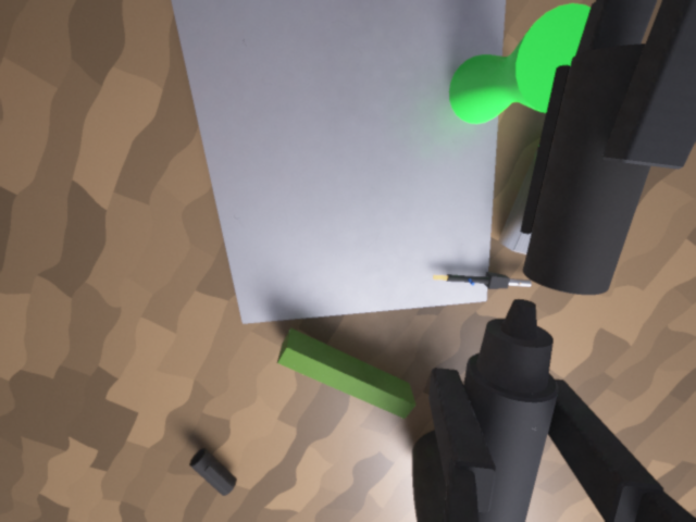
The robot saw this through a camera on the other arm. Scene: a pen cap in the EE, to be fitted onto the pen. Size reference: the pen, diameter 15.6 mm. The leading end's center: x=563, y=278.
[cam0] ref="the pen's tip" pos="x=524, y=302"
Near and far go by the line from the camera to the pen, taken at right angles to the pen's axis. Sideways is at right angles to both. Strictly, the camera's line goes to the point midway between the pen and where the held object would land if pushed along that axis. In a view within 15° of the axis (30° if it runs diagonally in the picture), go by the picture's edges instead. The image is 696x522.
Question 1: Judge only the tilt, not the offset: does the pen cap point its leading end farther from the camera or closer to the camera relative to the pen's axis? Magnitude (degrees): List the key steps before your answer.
If it were straight, the pen cap would be seen about 75° from end-on
It's seen about 71° from end-on
Its rear end leans 75 - 71 = 4° closer to the camera, so its leading end points farther from the camera
Final answer: 4° farther

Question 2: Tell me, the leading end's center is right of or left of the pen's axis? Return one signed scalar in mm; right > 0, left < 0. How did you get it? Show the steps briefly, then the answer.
Leading end at x=563, y=278, pen at x=524, y=302
Gap along the axis ≈ 2.8 mm
Pushed straight on, it lands at x=560, y=289
Its miss has a component of 32.5 px right
Scale that way ≈ 4.85 px/mm
Offset = 32.5 / 4.85 = 6.7 mm
Final answer: 6.7

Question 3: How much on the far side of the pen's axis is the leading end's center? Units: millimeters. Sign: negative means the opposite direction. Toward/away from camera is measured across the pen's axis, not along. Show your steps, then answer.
Leading end at x=563, y=278, pen at x=524, y=302
Gap along the axis ≈ 2.8 mm
Pushed straight on, it lands at x=560, y=289
Its miss has a component of 20.4 px farther from the camera
Scale that way ≈ 1.32 px/mm
Offset = 20.4 / 1.32 = 15.5 mm
Final answer: 15.5

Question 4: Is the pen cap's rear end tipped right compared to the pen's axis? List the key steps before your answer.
Leading end at x=563, y=278
30 mm back along its center line: x=598, y=153
If it were straight, that would be at x=592, y=153
The difference has a component of 6.2 px right
At about 5.5 px/mm, that's 6.2 / 5.5 = 1.1 mm
Its rear end leans asin(1.1 / 30) = 2° that way, so its leading end points left
Final answer: yes
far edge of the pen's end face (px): x=525, y=299
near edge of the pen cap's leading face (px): x=561, y=292
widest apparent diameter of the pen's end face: 23 px
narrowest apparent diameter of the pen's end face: 7 px
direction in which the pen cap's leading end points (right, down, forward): [-0.03, 0.93, 0.36]
